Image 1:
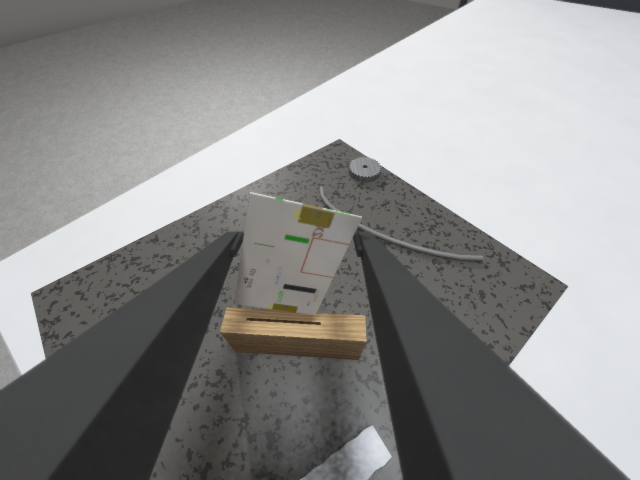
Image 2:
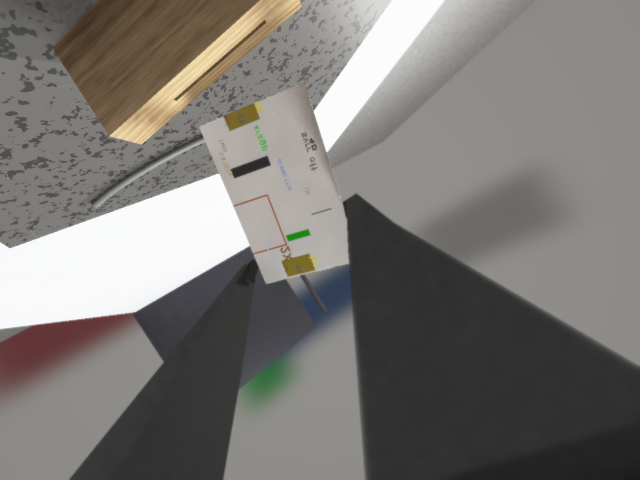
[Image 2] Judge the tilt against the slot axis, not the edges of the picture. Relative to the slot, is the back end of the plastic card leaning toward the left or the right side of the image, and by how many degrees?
Toward the left side, 13 degrees
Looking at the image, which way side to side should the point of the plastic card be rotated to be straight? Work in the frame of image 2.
Left
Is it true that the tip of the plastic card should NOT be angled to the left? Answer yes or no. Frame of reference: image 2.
no
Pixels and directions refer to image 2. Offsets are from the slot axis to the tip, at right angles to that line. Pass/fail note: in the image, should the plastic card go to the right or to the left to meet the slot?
To the left
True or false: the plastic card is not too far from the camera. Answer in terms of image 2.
True
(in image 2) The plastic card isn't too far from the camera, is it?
No, it isn't.
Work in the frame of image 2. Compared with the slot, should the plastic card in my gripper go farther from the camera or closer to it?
It should go farther from the camera.
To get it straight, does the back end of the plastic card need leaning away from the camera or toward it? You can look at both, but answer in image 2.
Toward the camera
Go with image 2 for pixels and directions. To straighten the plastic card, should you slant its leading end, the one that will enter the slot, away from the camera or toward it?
away
